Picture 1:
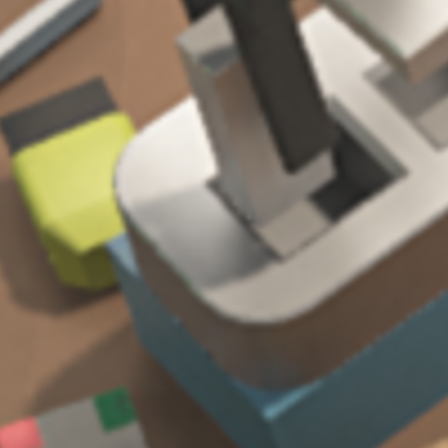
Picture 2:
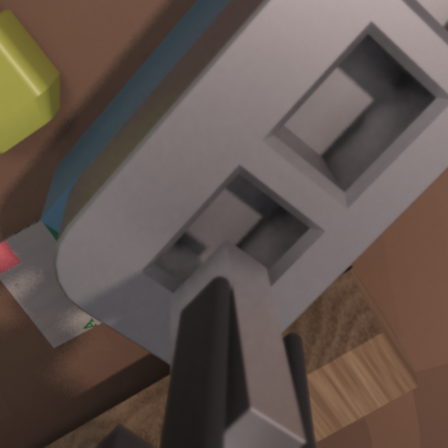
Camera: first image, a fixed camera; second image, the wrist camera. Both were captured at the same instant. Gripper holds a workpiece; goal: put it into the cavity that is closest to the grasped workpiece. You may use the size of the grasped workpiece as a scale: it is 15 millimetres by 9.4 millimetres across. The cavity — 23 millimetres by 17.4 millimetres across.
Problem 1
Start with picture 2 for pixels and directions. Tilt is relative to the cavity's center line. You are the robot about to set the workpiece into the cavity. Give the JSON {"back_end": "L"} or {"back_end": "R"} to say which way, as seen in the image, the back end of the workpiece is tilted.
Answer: {"back_end": "L"}
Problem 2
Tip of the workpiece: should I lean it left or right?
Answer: Left.
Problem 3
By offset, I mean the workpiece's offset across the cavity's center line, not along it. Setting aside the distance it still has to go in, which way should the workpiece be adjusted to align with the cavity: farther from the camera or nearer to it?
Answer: Nearer
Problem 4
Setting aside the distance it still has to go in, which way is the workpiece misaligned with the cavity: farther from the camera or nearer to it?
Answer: Farther
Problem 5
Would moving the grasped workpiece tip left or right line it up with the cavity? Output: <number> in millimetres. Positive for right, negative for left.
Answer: 3.7
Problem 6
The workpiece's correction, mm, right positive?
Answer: 3.7 mm
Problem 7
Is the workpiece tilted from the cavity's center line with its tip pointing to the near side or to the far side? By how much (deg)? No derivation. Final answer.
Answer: 1.2° to the near side
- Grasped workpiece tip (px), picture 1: (279, 184)
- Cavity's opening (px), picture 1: (306, 178)
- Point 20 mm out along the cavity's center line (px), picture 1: (289, 100)
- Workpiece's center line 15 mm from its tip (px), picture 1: (263, 128)
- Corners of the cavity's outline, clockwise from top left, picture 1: (217, 183), (330, 105), (396, 172), (282, 252)
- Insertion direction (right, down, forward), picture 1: [0.05, 0.41, 0.91]
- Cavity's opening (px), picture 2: (233, 251)
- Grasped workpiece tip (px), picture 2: (218, 281)
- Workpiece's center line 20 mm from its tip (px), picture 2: (226, 357)
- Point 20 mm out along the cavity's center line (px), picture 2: (248, 317)
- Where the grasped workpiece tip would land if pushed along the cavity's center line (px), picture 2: (216, 272)
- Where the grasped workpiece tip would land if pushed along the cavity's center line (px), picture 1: (282, 197)
